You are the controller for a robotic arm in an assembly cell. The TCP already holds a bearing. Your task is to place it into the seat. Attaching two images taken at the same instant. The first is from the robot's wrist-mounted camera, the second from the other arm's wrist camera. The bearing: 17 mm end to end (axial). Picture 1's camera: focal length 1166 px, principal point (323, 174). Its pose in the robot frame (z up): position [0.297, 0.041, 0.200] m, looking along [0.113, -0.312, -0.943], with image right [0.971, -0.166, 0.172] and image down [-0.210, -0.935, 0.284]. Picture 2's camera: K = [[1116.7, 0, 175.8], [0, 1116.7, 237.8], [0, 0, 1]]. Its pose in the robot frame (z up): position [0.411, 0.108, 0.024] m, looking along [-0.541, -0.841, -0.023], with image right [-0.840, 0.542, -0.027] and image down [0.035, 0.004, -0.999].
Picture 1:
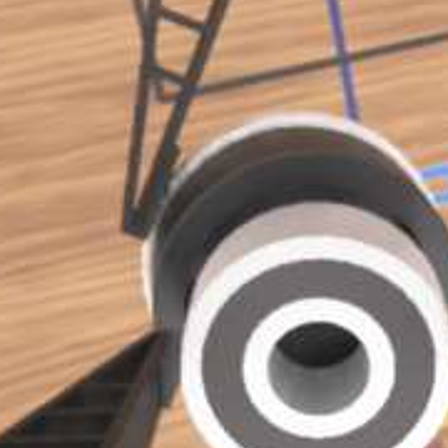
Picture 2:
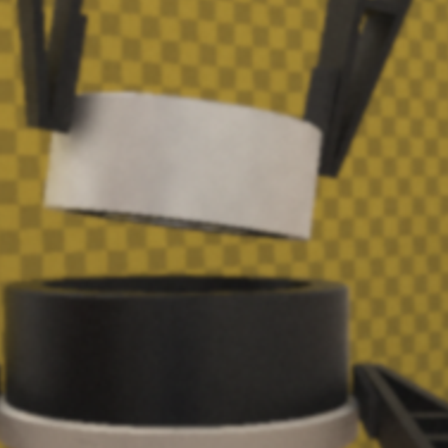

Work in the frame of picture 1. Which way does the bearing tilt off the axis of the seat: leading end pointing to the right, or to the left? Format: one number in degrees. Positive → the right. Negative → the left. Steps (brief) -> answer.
Leading end at (317, 324)
10 mm back along its center line: (318, 349)
If it were straight, that would be at (326, 349)
The difference has a component of 7.8 px to the left
At about 6.26 px/mm, that's 7.8 / 6.26 = 1.2 mm
Its rear end leans asin(1.2 / 10) = 7° that way, so its leading end points to the right
Answer: 7
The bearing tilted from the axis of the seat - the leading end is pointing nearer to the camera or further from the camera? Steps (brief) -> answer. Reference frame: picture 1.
If it were straight, the bearing would be seen about 25° from end-on
It's seen about 23° from end-on
Its rear end leans 25 - 23 = 2° nearer to the camera, so its leading end points further from the camera
Answer: further
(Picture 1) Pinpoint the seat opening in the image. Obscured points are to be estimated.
(310, 302)
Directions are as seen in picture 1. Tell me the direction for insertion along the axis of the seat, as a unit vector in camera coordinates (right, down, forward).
[-0.15, -0.28, 0.95]
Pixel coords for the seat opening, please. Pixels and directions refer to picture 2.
(176, 283)
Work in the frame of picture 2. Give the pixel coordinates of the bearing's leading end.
(176, 224)
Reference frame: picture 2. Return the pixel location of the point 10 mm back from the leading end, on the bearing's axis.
(183, 162)
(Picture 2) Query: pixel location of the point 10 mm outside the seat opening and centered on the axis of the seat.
(176, 221)
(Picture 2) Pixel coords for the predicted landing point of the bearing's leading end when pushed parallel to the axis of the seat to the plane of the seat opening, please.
(176, 283)
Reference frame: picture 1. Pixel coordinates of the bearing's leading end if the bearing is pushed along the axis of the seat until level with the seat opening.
(310, 302)
